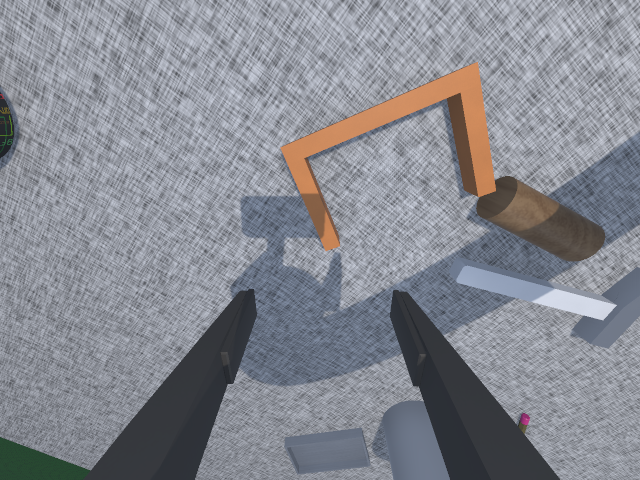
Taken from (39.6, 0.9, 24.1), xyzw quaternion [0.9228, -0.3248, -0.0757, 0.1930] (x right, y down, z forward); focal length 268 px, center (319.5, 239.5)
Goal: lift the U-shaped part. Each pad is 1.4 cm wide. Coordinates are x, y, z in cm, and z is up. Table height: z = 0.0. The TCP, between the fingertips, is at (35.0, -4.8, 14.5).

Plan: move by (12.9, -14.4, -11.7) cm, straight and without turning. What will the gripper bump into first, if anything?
The wooden rod

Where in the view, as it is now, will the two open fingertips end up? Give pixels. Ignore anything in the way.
(507, 250) and (576, 250)

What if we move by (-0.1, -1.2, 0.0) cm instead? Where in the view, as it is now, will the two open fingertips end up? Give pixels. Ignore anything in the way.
(271, 319) and (402, 320)

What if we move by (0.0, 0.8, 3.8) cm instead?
(208, 362) and (405, 364)
